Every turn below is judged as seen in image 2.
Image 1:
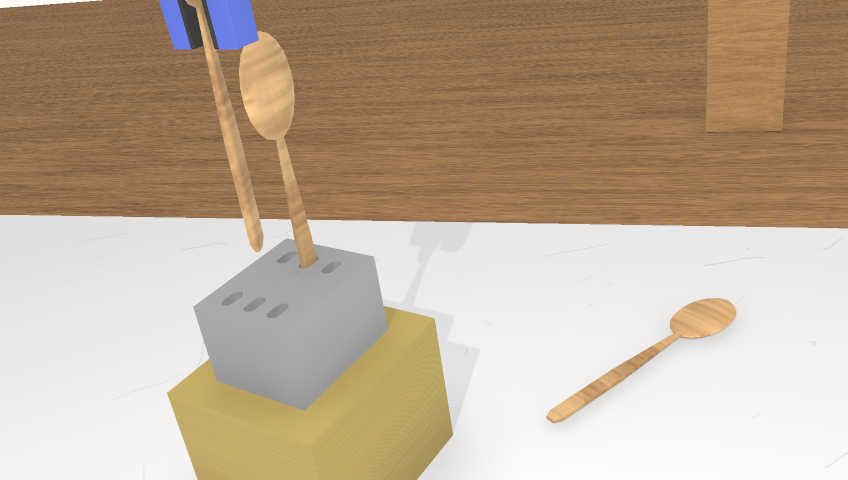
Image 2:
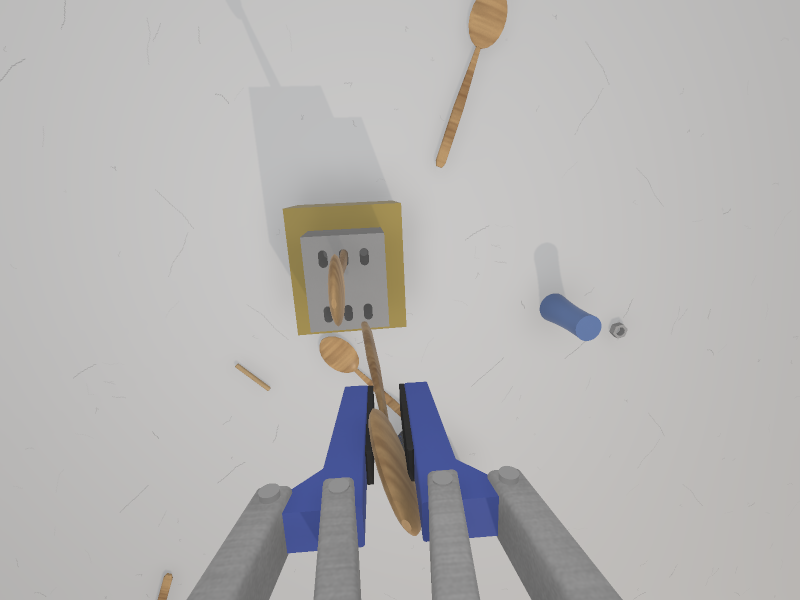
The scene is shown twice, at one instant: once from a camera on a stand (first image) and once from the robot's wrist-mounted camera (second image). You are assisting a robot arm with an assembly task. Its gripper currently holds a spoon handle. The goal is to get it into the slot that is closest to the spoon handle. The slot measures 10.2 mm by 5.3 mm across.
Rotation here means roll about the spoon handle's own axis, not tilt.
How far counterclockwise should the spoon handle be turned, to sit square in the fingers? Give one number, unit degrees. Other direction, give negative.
-23.9
